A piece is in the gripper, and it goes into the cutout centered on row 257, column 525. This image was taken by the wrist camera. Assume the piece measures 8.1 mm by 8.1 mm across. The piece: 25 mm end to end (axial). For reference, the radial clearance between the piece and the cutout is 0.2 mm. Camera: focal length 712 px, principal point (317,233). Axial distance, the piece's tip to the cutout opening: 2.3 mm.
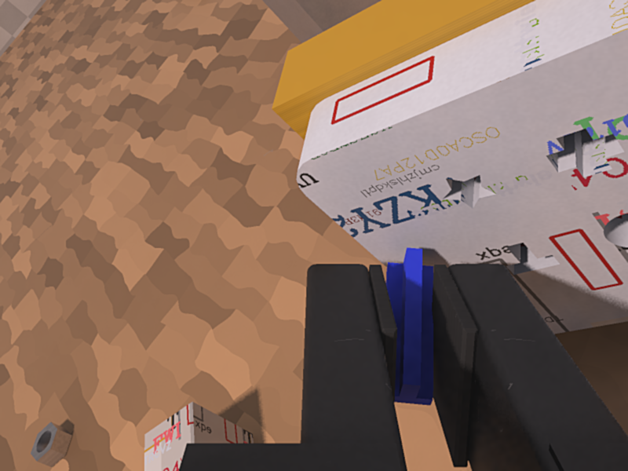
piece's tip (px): (411,260)
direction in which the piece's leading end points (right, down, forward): [0.09, -0.83, 0.55]
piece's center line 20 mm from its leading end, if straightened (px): (400,364)
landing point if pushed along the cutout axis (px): (412,249)
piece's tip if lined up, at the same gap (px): (525,268)
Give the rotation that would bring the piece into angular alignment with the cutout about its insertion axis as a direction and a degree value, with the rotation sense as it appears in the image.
anticlockwise 40 deg
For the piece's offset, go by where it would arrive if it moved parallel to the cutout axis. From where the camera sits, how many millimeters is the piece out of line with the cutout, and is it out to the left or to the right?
19.4 mm, to the left
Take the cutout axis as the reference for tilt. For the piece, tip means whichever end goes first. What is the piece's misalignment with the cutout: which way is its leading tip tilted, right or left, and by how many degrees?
Left, 4 degrees
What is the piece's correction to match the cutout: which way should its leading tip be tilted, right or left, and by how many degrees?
Right, 4 degrees
